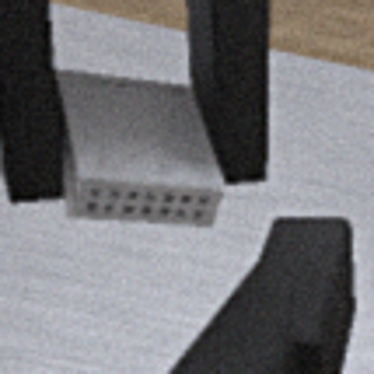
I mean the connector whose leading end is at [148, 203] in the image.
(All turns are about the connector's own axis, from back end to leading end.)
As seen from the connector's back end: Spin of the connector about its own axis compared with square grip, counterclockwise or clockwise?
Counterclockwise
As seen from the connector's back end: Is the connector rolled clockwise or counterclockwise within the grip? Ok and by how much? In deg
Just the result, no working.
Counterclockwise, 12°
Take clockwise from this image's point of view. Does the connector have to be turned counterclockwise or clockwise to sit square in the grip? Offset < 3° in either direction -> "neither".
Counterclockwise
